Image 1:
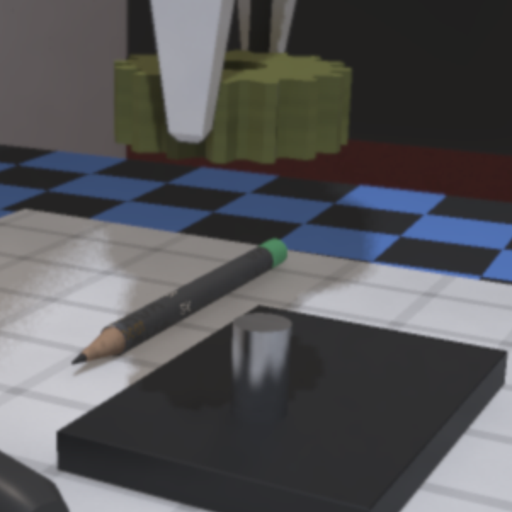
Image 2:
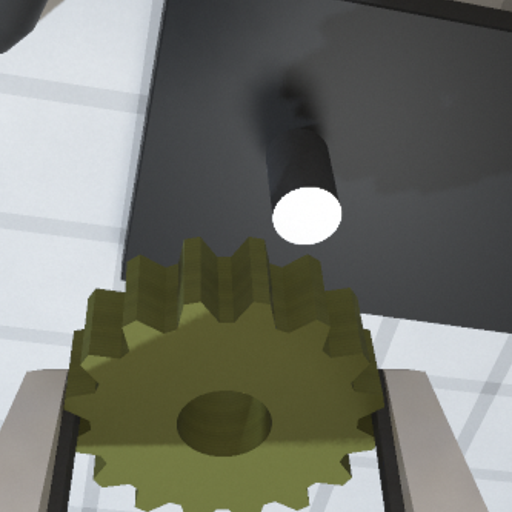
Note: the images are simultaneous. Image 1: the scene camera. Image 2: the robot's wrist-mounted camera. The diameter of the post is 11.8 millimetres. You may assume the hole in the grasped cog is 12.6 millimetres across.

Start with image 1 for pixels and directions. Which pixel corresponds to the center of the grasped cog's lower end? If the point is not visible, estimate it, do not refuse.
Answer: [229, 138]
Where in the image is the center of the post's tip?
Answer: [262, 322]
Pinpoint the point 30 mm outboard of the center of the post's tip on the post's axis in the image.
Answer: [268, 176]
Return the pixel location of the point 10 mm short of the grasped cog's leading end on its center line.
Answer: [231, 82]
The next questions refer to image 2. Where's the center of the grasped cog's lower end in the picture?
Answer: [222, 357]
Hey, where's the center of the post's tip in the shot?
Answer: [307, 216]
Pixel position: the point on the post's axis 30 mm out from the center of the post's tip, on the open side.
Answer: [325, 330]
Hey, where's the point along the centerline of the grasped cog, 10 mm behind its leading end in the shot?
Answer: [223, 407]
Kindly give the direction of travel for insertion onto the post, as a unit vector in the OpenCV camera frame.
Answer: [-0.03, -0.68, 0.73]
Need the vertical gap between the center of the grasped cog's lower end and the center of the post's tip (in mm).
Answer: 39.9
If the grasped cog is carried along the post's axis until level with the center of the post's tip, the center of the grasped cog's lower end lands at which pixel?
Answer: [214, 199]
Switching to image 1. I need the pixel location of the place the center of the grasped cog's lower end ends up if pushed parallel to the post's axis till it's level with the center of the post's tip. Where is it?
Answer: [223, 346]
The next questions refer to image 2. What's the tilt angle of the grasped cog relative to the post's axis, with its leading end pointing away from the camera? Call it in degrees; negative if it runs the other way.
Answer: 0.1
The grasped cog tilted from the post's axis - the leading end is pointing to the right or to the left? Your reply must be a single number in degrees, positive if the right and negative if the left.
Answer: 0.5
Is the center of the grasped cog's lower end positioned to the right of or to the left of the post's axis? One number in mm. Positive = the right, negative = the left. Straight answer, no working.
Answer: -15.4
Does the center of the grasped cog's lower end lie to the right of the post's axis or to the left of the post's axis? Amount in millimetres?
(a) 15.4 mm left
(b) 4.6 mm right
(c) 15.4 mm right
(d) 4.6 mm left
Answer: a
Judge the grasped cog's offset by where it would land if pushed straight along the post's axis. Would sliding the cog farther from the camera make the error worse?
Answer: No
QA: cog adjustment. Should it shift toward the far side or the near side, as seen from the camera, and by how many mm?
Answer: Far side, 5.6 mm
